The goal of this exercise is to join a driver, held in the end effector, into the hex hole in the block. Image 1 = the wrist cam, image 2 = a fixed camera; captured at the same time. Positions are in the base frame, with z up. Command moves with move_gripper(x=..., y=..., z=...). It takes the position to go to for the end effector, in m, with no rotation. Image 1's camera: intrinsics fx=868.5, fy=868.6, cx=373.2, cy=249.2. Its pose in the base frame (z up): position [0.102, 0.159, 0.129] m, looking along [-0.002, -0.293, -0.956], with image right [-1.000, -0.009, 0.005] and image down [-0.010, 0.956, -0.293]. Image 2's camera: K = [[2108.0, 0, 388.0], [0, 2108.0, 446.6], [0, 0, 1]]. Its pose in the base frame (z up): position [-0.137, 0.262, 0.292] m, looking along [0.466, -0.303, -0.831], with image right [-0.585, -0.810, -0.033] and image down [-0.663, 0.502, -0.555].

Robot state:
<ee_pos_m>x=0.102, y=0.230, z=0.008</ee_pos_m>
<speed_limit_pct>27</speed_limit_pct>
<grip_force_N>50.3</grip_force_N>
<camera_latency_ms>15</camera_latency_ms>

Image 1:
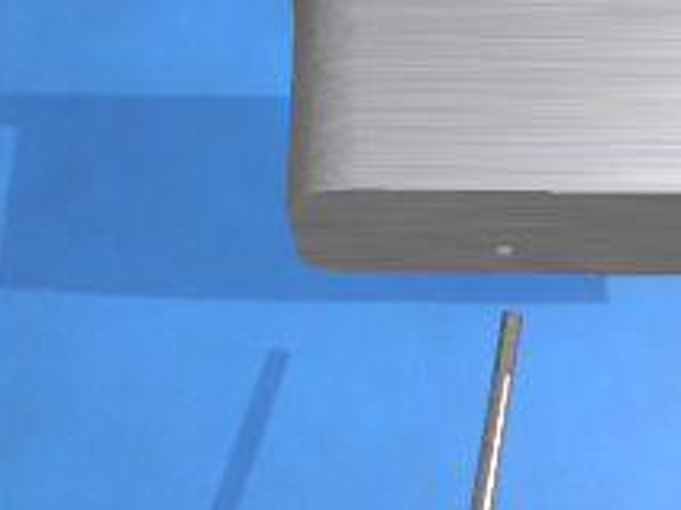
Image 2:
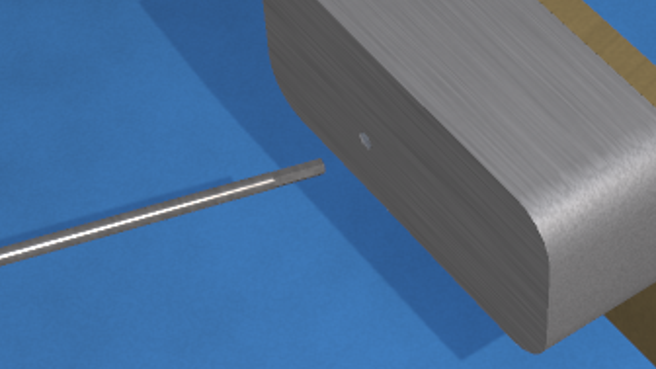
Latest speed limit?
27%
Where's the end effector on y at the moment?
0.230 m
